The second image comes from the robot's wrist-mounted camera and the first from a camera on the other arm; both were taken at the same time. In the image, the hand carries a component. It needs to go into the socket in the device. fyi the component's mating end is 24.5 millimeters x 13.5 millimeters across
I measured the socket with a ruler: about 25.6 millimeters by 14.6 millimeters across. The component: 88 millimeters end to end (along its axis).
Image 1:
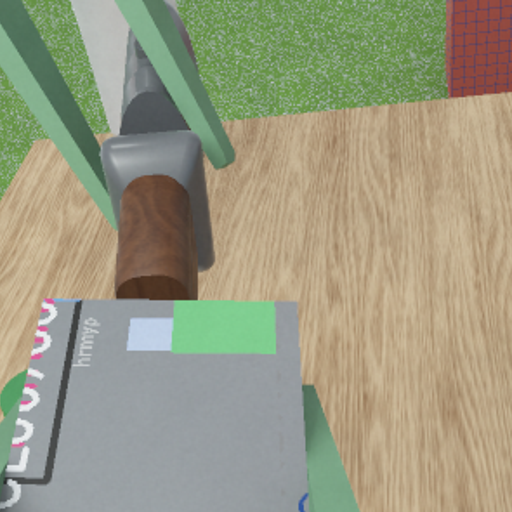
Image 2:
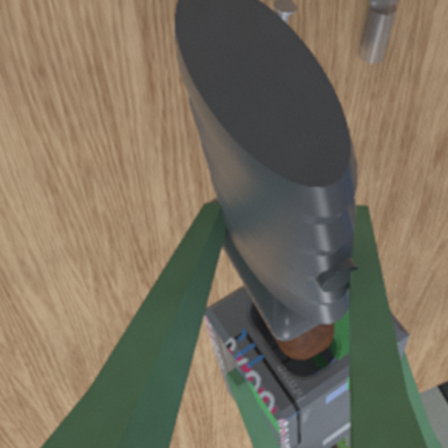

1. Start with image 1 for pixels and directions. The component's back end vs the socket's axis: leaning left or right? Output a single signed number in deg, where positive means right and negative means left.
-2
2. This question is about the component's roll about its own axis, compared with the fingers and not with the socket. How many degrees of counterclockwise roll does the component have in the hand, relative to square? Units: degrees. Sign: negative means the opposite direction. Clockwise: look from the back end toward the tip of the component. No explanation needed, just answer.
32
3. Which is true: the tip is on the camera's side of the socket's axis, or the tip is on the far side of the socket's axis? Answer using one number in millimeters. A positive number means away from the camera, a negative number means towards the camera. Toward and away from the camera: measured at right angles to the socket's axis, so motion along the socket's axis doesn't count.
0
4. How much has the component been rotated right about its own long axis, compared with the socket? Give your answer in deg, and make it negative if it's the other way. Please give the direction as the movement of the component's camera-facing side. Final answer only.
-5
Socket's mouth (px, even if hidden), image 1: (155, 367)
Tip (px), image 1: (157, 324)
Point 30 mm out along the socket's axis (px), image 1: (165, 255)
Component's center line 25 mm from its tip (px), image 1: (160, 236)
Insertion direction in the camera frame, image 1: [-0.01, 0.78, -0.62]
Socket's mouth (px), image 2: (293, 327)
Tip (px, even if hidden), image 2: (291, 312)
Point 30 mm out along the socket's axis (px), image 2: (291, 277)
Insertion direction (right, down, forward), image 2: [-0.03, 0.46, 0.89]
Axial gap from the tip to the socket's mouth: 11 mm
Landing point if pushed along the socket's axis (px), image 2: (292, 328)
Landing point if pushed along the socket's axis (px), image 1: (153, 367)
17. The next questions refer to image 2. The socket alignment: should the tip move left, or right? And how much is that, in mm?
0 mm
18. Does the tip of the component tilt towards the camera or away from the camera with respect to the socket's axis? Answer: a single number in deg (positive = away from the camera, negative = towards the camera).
1
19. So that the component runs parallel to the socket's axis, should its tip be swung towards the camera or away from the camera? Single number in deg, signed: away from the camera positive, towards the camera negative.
-1
